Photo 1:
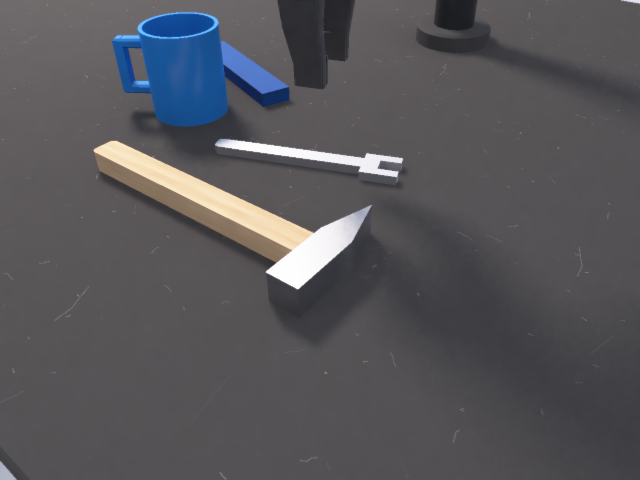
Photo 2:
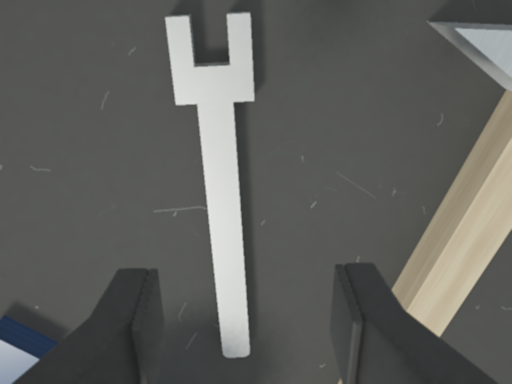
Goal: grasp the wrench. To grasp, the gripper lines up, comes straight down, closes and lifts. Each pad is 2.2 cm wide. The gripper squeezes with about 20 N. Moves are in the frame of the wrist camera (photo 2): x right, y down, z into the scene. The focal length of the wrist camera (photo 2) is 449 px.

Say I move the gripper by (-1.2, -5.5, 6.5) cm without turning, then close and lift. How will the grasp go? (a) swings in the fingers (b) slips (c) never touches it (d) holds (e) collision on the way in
d
